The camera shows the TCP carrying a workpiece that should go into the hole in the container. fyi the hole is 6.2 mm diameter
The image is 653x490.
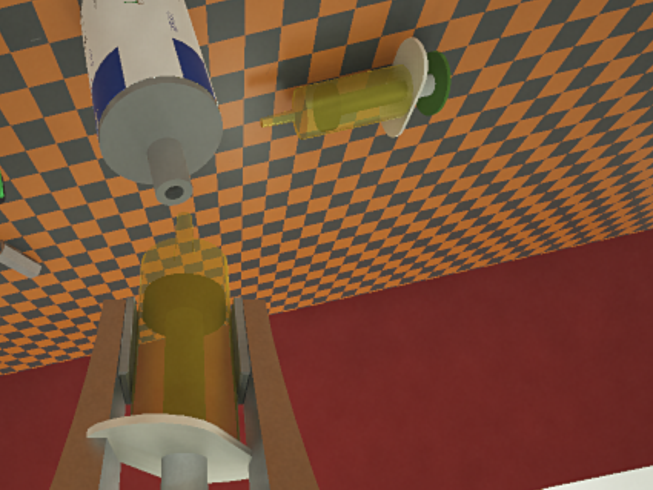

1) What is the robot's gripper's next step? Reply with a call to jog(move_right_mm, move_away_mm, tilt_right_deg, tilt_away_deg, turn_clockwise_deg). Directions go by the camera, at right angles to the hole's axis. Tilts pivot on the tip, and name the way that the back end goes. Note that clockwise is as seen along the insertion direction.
jog(-1.3, -0.2, 10, 10, 0)
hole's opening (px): (174, 192)
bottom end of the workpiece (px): (184, 217)
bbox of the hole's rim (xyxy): [164, 185, 184, 199]
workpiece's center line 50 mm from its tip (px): (184, 367)
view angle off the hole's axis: 50°
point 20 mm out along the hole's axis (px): (186, 246)
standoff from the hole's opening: 9.7 mm
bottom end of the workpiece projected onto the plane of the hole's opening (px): (178, 192)
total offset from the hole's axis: 1.3 mm
